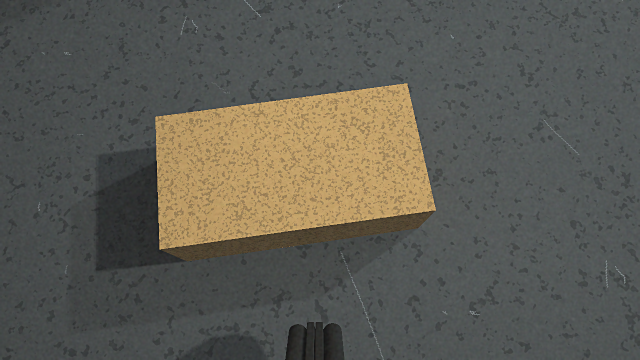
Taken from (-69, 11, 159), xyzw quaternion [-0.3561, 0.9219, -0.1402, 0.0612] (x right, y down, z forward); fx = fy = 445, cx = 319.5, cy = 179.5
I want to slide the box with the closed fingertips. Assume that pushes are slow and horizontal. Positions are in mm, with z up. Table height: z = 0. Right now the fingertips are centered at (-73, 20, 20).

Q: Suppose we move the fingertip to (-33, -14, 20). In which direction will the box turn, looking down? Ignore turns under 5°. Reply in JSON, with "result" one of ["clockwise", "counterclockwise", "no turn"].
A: {"result": "no turn"}
